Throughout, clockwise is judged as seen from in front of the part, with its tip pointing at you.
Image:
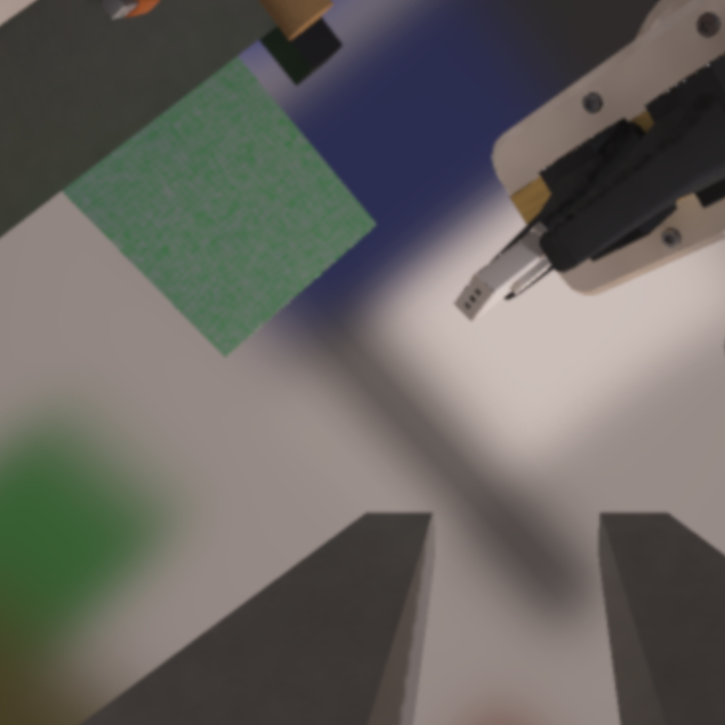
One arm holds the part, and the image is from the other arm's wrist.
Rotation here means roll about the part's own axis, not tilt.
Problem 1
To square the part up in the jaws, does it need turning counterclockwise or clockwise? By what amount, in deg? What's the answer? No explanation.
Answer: Clockwise, 18°

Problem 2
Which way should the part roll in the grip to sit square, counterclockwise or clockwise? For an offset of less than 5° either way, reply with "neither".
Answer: Clockwise
